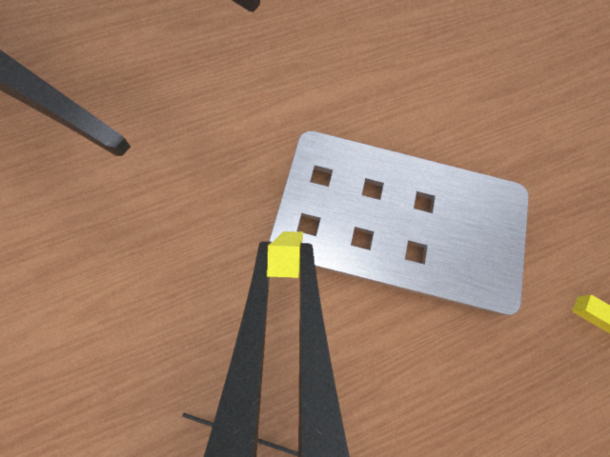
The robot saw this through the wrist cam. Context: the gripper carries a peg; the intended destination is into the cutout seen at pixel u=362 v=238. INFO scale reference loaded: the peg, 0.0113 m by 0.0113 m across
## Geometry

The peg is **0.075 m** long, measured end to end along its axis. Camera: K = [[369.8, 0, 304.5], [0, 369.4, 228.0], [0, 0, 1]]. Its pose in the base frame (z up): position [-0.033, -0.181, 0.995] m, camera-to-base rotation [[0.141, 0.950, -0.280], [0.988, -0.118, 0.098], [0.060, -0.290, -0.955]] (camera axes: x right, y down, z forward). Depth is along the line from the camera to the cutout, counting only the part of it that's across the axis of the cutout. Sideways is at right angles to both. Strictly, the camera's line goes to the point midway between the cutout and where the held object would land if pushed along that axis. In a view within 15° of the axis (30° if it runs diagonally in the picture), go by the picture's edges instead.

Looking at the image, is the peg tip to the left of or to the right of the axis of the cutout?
left
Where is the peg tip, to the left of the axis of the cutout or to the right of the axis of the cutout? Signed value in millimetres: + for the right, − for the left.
-36
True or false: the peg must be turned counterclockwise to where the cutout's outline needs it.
False
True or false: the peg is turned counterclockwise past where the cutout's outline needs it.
True
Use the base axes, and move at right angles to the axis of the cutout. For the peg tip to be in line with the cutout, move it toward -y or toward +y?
+y
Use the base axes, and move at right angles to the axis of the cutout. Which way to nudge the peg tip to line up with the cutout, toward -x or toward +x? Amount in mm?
-x, 1 mm
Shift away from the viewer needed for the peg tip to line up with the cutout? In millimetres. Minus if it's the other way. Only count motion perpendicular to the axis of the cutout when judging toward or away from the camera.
+25
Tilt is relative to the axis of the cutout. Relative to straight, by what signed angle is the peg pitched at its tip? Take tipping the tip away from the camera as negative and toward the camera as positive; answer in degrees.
-20°
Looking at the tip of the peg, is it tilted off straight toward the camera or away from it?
Away
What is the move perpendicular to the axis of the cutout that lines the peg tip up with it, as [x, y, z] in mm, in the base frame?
[-0.8, 44.1, 0.0]
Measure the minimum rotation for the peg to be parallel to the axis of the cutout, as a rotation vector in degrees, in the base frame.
[-7, -20, 0]
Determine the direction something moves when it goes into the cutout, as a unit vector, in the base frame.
[0.00, 0.00, -1.00]
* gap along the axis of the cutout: 16 mm
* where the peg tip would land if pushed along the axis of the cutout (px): (292, 248)
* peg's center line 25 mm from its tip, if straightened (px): (294, 228)
